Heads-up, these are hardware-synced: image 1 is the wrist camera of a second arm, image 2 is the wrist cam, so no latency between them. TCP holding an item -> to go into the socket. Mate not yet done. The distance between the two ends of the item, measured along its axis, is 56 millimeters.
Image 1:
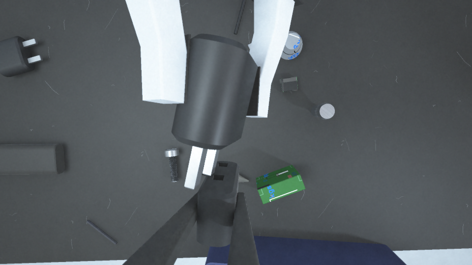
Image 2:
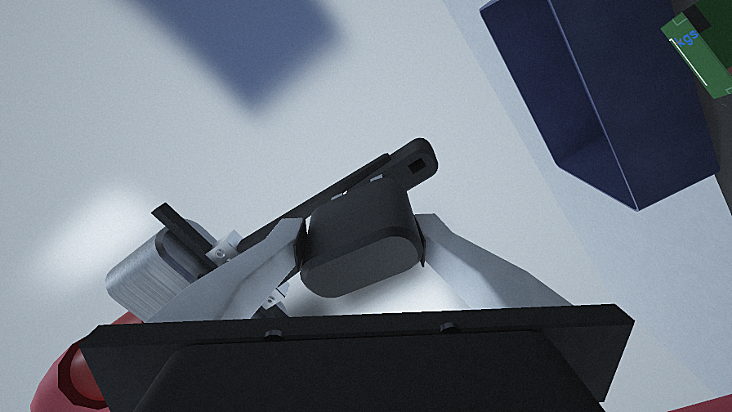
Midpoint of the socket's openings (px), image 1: (220, 170)
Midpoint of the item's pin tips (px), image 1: (200, 179)
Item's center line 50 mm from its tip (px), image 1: (226, 63)
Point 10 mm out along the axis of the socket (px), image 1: (221, 151)
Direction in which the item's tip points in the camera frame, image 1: [-0.22, 0.97, 0.12]
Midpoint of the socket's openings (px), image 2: (397, 177)
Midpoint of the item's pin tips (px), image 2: (358, 188)
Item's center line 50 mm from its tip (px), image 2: (360, 258)
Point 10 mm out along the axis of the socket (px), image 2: (397, 186)
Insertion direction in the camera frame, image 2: [0.09, -0.46, 0.88]
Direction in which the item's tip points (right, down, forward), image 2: [-0.04, -0.55, 0.83]
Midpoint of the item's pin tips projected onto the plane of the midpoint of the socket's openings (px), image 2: (358, 187)
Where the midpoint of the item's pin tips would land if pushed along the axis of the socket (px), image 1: (200, 182)
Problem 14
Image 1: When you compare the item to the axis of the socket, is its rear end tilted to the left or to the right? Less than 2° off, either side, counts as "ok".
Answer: Right
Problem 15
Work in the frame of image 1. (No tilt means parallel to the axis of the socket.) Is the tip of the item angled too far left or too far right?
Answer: Too far left
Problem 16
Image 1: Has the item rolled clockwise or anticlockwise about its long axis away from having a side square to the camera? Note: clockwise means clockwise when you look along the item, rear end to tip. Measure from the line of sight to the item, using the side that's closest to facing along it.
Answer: Clockwise
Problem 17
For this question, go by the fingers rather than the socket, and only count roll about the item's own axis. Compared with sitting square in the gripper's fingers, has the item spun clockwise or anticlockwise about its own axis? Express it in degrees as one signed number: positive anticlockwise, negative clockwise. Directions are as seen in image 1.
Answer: +27
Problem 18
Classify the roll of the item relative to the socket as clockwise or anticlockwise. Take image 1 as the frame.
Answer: Clockwise
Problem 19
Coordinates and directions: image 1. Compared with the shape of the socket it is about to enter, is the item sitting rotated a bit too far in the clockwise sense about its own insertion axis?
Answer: Yes
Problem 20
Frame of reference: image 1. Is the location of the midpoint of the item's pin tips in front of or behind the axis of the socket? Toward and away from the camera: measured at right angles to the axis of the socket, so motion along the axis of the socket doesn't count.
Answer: In front
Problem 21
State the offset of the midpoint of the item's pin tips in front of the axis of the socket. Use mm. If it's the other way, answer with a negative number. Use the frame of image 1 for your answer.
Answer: +18.4
